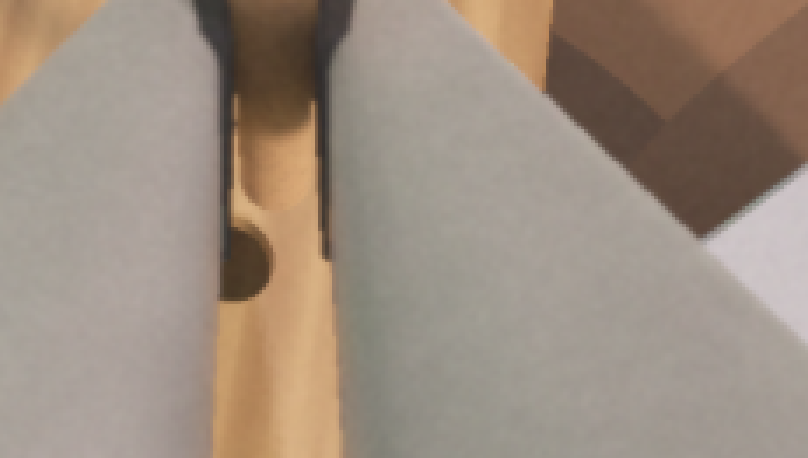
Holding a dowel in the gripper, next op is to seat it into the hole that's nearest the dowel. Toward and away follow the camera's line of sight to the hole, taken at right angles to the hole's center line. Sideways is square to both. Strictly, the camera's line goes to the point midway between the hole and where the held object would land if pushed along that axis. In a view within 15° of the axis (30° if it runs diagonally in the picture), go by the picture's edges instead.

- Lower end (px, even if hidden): (275, 180)
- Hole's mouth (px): (230, 258)
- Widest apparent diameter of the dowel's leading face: 54 px
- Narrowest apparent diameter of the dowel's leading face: 50 px
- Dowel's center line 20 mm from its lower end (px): (274, 87)
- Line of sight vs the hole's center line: 20 deg
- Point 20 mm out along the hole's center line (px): (267, 184)
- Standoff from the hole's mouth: 11.1 mm
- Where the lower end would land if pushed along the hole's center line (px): (254, 221)
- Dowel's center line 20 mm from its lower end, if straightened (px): (320, 91)
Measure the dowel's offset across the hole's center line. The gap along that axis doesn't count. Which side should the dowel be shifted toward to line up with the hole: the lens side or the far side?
the lens side
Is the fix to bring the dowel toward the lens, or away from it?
Toward the lens, 4.4 mm.
